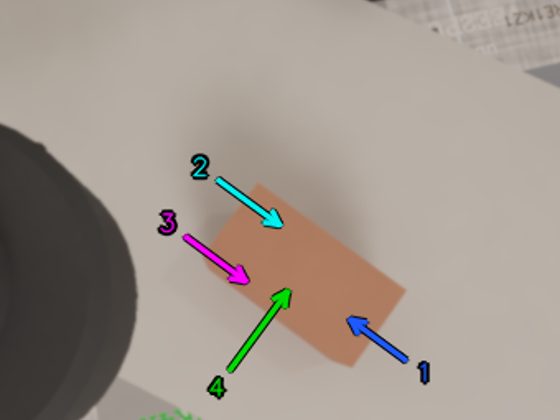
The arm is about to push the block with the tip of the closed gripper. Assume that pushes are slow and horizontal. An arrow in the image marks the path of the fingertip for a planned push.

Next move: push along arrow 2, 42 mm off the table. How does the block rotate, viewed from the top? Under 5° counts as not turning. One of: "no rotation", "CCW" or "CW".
CW
